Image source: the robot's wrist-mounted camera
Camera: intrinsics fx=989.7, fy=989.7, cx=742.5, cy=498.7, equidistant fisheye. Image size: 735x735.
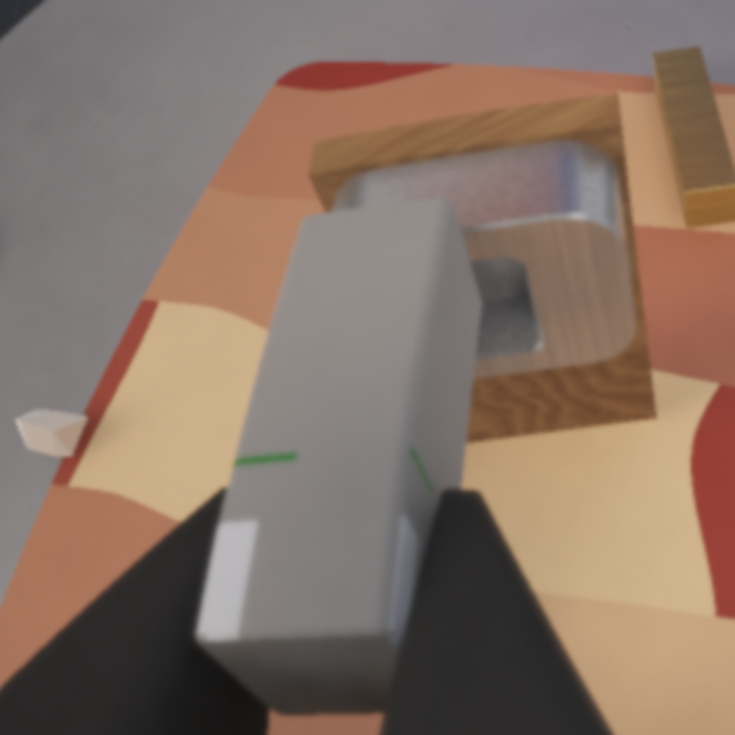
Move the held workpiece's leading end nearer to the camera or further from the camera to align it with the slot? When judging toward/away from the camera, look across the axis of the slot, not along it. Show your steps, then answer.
Leading end at [394, 262], slot at [458, 316]
Gap along the axis ≈ 5.9 mm
Pushed straight in, it lands at [396, 232]
Its miss has a component of 81.9 px nearer to the camera
Scale that way ≈ 4.09 px/mm
Offset = 81.9 / 4.09 = 20.0 mm
Answer: Further
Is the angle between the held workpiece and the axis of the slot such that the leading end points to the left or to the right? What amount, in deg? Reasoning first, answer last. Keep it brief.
Leading end at [394, 262]
50 mm back along its center line: [340, 565]
If it were straight, that would be at [380, 583]
The difference has a component of 37.9 px to the left
At about 8.3 px/mm, that's 37.9 / 8.3 = 4.6 mm
Its rear end leans asin(4.6 / 50) = 5° that way, so its leading end points to the right
Answer: 5° right
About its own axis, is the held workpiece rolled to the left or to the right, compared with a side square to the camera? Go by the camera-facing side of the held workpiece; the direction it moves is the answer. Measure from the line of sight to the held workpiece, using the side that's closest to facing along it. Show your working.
Across its leading end, its midline runs from [326, 270] to [465, 254]
Square to the camera, that would run from [323, 248] to [465, 276]
So it's rolled about 24° to the left
Answer: Left
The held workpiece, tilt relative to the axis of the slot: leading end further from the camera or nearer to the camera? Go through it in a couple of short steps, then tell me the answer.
Leading end at [394, 262]
50 mm back along its center line: [340, 565]
If it were straight, that would be at [380, 583]
The difference has a component of 14.8 px nearer to the camera
At about 3.4 px/mm, that's 14.8 / 3.4 = 4.4 mm
Its rear end leans asin(4.4 / 50) = 5° that way, so its leading end points further from the camera
Answer: Further
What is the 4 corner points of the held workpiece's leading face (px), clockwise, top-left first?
[303, 216], [449, 197], [480, 305], [347, 319]
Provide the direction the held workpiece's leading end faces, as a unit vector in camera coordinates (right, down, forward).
[-0.08, -0.84, 0.54]
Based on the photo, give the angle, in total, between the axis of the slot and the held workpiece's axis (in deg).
7
